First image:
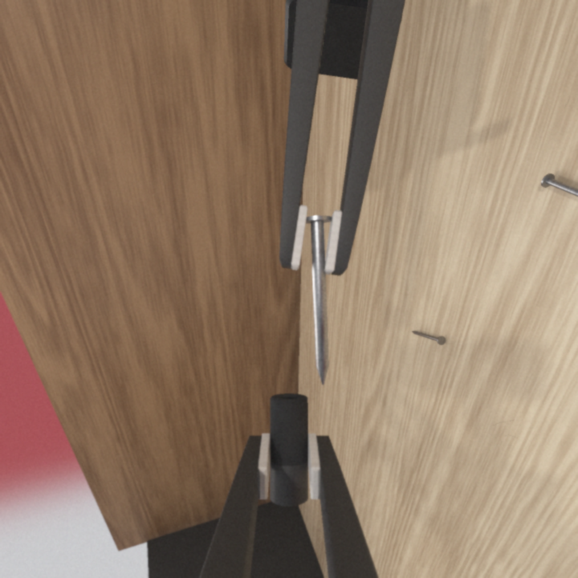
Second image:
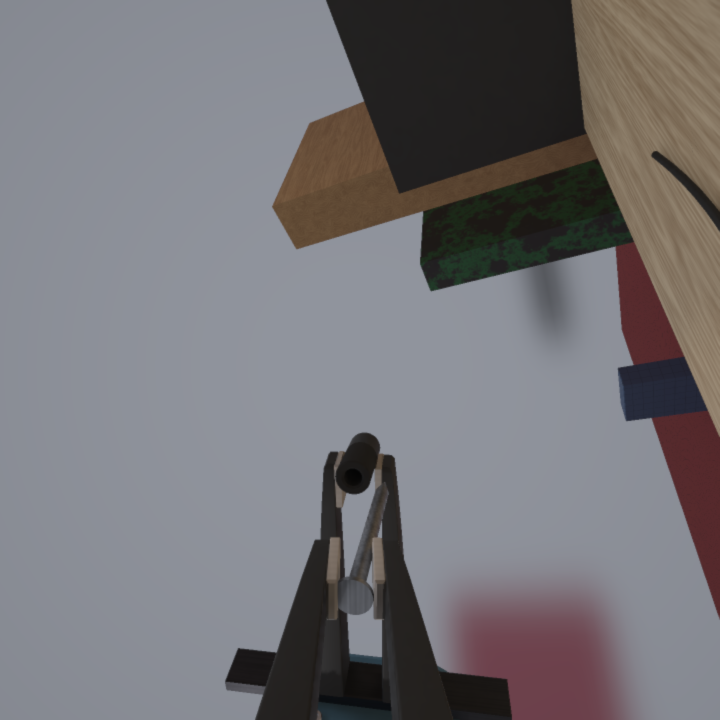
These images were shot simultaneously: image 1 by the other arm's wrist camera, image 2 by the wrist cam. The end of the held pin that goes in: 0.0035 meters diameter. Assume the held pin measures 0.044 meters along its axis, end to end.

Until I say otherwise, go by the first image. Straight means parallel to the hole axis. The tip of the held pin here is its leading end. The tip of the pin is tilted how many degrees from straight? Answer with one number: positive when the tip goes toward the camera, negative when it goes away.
-6°
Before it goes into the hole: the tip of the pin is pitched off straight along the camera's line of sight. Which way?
Away from the lens
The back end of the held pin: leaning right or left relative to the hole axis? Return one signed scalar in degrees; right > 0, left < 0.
-2
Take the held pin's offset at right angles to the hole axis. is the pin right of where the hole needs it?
yes
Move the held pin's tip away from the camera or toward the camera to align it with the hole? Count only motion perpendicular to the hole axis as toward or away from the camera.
toward
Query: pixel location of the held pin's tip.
(323, 384)
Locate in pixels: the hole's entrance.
(289, 396)
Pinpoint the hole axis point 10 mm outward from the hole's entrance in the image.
(289, 358)
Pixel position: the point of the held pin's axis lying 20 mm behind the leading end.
(320, 310)
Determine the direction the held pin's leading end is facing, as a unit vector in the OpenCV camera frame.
[0.04, 1.00, 0.04]
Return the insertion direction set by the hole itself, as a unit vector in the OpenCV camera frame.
[0.00, 1.00, -0.06]
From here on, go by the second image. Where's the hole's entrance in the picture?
(352, 478)
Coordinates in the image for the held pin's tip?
(384, 482)
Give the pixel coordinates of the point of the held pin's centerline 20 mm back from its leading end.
(372, 524)
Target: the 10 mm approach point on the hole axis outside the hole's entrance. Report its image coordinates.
(346, 493)
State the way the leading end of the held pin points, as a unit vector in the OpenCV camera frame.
[0.18, -0.27, 0.95]
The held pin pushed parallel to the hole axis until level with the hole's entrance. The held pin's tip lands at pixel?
(385, 478)
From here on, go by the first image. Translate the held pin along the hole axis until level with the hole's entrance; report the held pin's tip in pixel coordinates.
(323, 396)
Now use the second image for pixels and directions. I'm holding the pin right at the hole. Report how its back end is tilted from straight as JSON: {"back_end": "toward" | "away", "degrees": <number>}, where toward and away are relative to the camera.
{"back_end": "away", "degrees": 6}
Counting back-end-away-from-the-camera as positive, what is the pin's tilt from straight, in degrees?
6 degrees
